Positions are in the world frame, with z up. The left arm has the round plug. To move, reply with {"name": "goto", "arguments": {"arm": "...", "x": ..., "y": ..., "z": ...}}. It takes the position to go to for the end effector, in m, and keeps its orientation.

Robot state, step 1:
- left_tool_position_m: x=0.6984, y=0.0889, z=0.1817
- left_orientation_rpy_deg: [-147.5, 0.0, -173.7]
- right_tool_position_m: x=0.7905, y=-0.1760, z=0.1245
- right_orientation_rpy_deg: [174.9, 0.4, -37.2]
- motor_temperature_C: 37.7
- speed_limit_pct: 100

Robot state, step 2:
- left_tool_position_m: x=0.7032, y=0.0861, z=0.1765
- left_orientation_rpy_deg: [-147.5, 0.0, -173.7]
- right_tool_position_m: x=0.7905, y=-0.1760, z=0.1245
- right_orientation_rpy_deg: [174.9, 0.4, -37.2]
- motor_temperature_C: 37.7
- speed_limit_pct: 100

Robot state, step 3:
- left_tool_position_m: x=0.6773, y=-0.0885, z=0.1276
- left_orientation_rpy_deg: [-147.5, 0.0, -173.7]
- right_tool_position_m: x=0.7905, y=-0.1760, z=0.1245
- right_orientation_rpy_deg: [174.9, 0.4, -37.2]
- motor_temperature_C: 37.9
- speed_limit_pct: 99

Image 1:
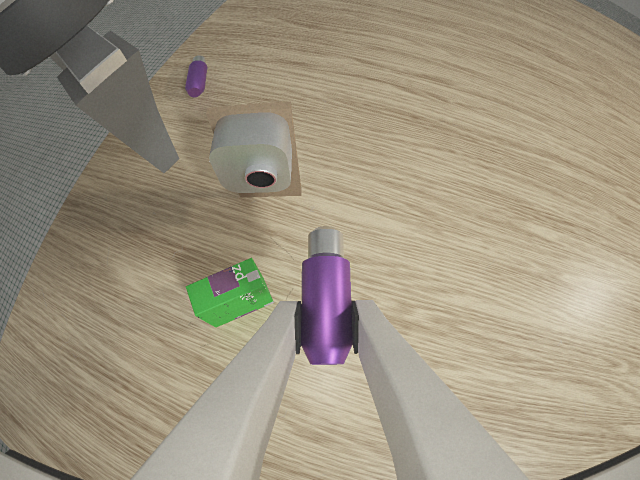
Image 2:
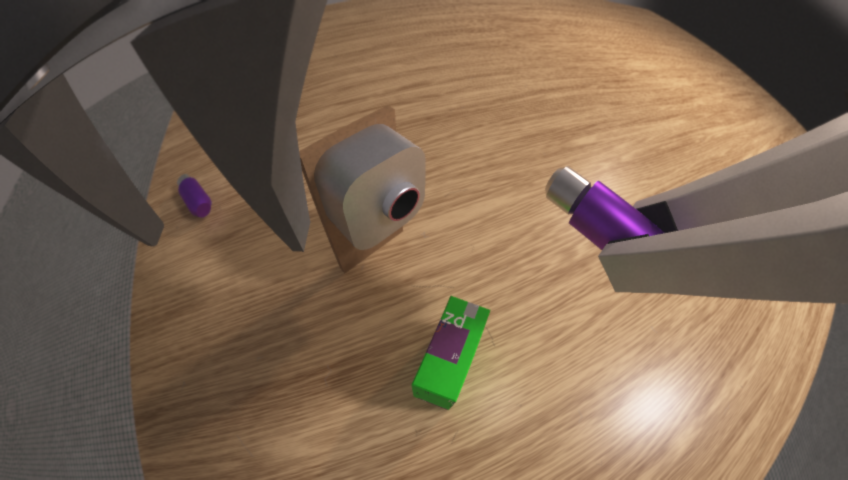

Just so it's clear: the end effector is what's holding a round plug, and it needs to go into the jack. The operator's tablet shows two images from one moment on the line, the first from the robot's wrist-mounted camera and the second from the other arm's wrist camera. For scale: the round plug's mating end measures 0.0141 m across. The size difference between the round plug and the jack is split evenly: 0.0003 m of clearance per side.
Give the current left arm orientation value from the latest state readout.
[-147.5, 0.0, -173.7]
